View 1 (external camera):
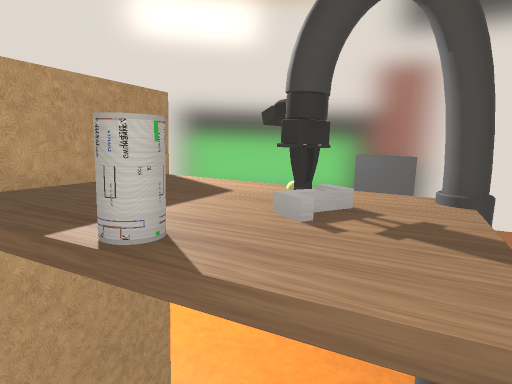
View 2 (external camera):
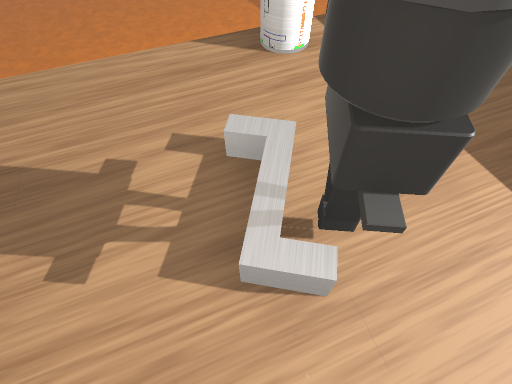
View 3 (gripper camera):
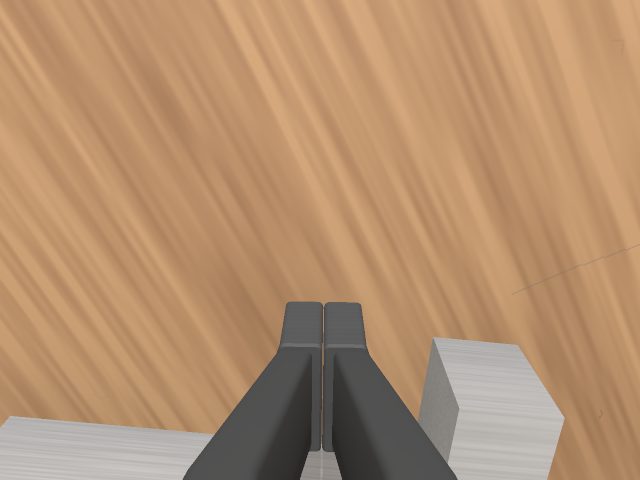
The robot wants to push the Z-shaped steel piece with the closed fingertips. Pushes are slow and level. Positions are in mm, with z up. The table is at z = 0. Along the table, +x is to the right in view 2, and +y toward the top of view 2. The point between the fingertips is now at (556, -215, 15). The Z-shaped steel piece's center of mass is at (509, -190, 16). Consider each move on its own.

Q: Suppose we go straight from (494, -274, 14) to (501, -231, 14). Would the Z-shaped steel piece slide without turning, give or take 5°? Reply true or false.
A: true

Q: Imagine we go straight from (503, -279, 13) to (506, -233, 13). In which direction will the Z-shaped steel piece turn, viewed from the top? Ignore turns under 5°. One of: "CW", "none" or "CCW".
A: none

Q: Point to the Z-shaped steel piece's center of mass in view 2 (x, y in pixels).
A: (271, 192)

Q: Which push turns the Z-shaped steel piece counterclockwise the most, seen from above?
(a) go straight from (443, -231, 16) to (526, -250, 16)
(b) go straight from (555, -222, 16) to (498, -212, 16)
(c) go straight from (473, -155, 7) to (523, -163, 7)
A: (a)

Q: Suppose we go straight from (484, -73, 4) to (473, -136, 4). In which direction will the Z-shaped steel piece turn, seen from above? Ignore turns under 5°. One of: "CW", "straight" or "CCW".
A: CCW

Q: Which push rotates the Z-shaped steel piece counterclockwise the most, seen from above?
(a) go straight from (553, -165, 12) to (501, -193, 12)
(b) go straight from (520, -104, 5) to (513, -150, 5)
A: (a)

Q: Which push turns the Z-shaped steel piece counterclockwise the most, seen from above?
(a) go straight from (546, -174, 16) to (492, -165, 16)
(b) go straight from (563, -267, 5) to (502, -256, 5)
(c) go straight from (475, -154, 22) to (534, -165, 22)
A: (a)

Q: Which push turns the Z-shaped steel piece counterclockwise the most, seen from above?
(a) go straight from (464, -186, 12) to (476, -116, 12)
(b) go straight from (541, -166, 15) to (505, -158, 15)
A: (b)

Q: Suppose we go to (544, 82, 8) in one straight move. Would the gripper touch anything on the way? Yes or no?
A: Yes
